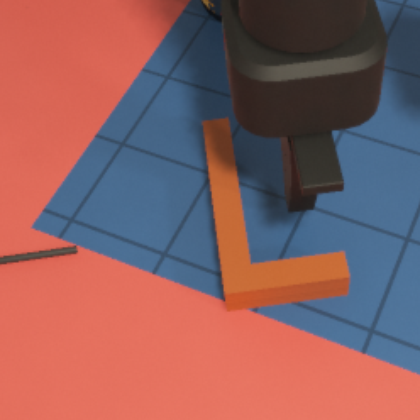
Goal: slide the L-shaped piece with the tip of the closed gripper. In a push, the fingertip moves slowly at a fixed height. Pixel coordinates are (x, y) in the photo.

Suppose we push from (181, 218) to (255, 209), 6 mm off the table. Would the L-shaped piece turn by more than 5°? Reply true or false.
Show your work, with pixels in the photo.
In the photo, it goes mostly right.
The center of mass is at (248, 229).
The push's line passes above the center of mass.
Pushing right, above the center of mass, turns it clockwise.
Answer: true
